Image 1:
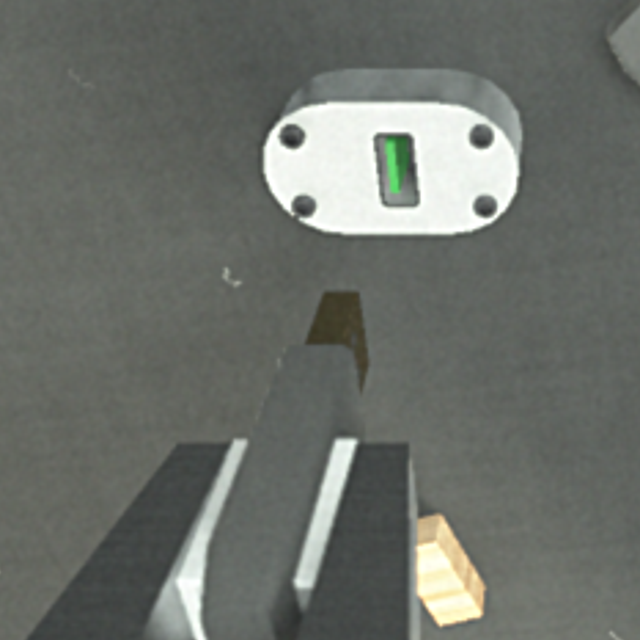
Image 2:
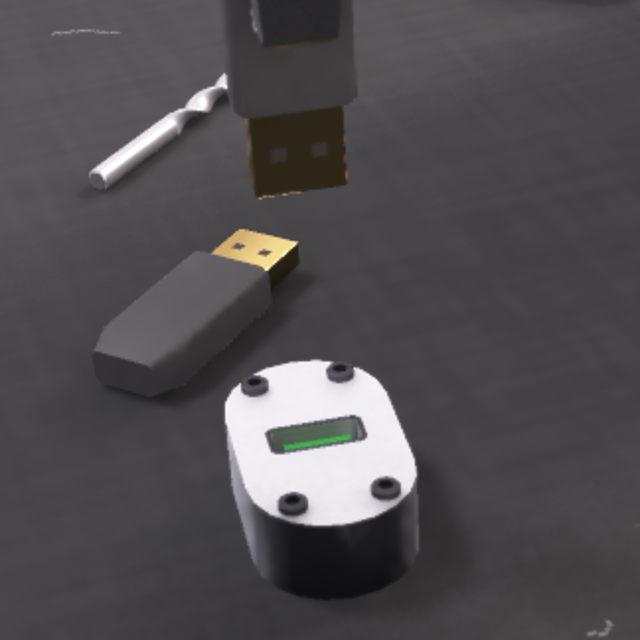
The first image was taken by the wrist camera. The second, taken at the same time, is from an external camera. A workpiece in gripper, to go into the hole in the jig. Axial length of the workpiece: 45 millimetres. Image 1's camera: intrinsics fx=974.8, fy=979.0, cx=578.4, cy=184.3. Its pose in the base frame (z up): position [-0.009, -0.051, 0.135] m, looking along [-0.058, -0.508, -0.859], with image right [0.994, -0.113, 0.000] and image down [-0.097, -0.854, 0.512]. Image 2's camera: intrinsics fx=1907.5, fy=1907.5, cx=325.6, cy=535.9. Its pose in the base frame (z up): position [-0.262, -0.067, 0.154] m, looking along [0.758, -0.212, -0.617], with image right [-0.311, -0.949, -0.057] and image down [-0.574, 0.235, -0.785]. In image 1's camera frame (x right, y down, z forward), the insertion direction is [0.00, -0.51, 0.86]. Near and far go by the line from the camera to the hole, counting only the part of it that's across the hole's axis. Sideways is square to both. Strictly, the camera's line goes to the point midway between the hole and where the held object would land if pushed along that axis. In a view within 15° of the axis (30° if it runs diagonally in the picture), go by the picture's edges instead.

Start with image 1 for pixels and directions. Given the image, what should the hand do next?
It's lined up and straight, so push it straight in.

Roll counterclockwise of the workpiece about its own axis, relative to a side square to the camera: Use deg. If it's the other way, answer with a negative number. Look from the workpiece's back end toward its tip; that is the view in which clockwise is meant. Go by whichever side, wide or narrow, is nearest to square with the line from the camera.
+20
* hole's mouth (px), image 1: (397,170)
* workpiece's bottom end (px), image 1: (347,327)
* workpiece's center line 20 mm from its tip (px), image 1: (310,444)
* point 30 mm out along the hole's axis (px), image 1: (361,281)
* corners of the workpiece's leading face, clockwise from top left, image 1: (323,289), (359,289), (370,364), (335,364)
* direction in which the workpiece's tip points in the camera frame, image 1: [0.00, -0.51, 0.86]
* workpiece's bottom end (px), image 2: (299,184)
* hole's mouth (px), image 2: (316,434)
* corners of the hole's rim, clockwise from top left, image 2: (269,431), (355,417), (363,437), (275,452)
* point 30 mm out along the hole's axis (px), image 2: (302,249)
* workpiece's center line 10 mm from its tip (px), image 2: (293,113)
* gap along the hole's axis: 39.5 mm
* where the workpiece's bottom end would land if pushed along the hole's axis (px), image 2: (317,434)
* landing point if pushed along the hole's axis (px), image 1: (397,171)
